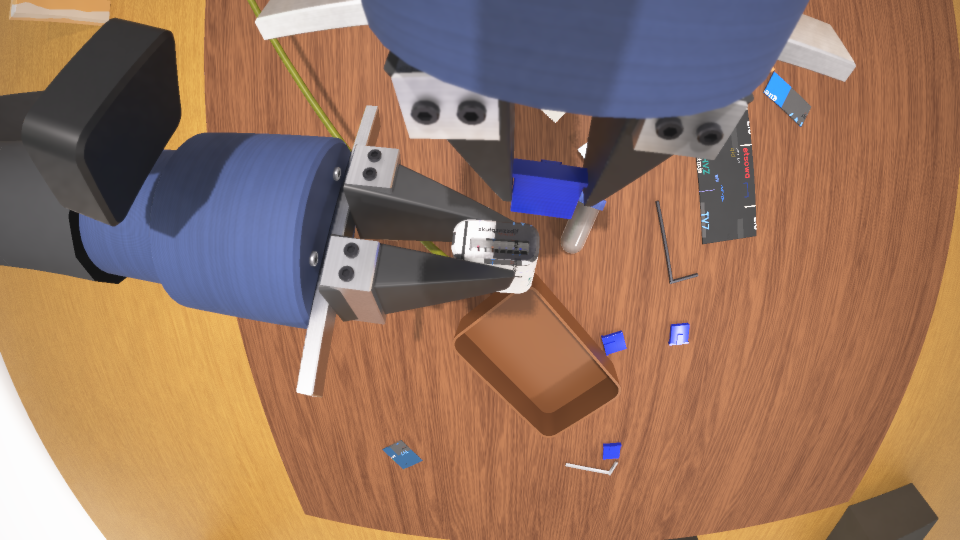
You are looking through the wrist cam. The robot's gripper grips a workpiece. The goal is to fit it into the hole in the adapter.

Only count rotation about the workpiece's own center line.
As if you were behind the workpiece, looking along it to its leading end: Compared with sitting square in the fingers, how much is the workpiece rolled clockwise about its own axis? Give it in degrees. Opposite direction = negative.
3
